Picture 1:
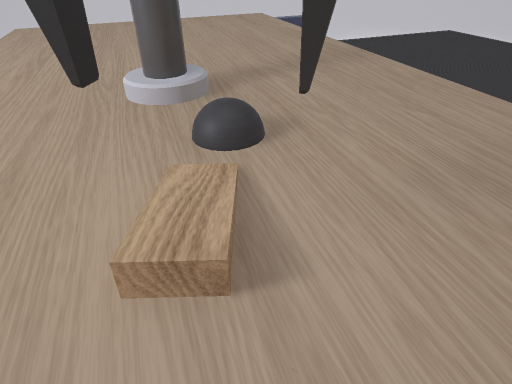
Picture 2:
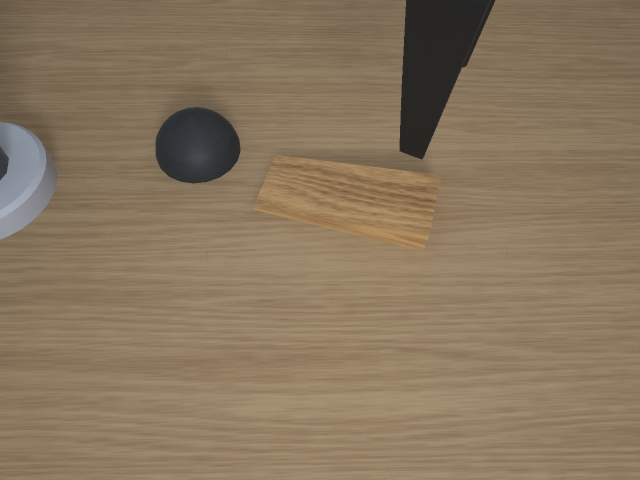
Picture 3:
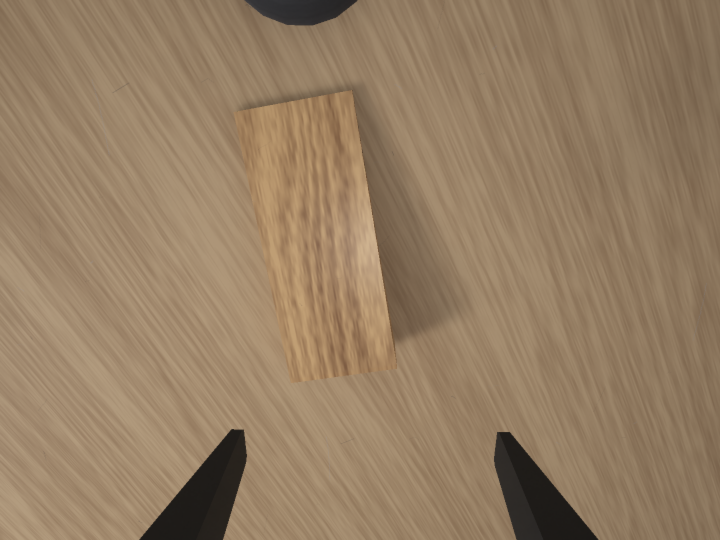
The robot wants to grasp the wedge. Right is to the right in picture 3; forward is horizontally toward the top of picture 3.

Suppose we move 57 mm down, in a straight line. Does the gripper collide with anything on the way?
No.
